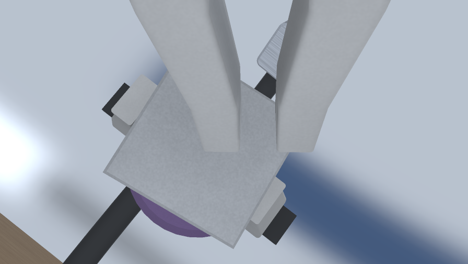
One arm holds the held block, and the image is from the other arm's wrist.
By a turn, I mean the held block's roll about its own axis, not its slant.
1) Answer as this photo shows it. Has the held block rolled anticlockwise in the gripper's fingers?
yes
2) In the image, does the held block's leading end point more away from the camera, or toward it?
toward
